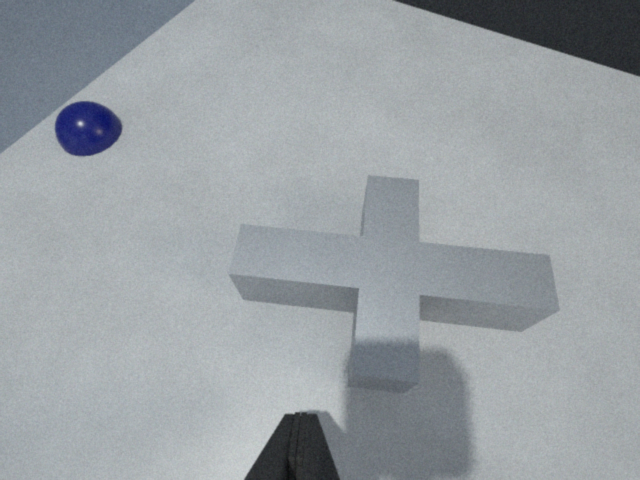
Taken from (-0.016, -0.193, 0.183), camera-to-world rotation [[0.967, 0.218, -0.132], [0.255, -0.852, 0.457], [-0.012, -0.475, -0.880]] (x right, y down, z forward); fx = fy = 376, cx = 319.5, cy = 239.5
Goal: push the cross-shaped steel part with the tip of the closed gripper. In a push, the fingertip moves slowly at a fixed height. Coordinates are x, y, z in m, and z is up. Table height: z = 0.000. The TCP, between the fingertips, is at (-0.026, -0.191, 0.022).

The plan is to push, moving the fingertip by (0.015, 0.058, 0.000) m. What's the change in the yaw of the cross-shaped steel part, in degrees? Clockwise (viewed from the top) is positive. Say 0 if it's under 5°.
-13

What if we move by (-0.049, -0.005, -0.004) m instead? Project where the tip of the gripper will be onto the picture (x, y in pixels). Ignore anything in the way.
(181, 407)

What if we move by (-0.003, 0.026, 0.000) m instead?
(310, 358)

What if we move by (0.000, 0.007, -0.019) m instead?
(308, 412)
